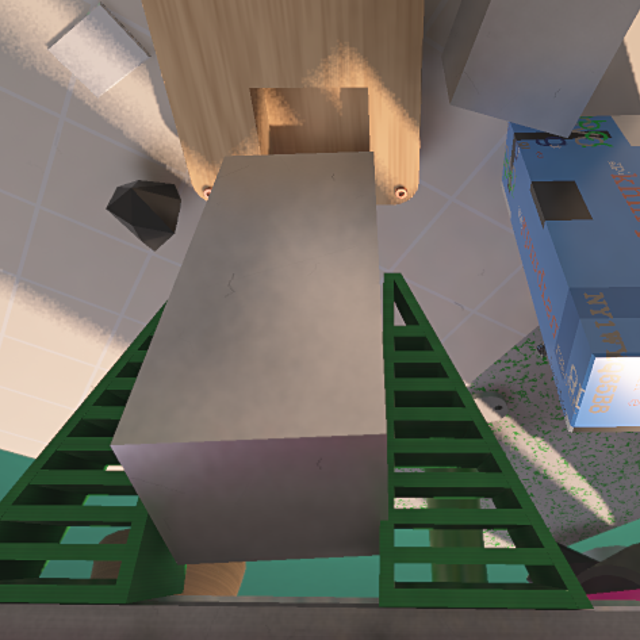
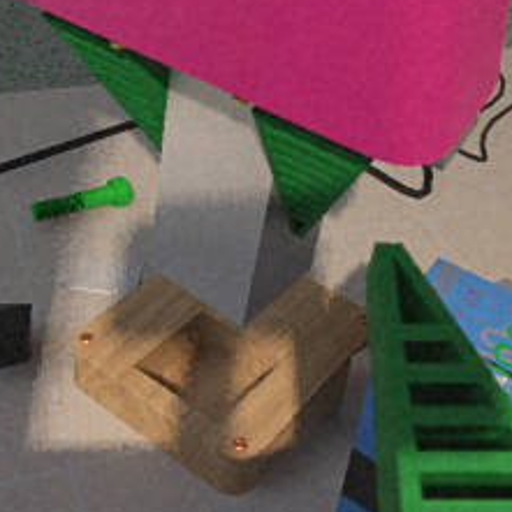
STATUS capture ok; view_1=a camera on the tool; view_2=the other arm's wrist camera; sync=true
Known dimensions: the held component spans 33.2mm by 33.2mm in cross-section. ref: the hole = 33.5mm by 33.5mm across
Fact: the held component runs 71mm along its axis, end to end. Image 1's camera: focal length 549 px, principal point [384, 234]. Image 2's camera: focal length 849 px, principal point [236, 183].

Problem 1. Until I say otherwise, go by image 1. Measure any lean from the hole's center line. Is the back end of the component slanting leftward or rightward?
It slants rightward.
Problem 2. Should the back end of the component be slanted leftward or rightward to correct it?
It should be slanted leftward.
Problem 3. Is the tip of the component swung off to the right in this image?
No.
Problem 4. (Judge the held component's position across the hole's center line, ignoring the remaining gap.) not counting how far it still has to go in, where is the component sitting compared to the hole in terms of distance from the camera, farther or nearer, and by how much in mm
nearer, 3 mm
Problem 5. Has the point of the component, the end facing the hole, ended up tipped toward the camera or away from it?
Away from it
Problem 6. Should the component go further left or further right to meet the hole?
left
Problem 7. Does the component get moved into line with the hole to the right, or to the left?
left
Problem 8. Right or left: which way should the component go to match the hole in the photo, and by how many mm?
Left, 2 mm
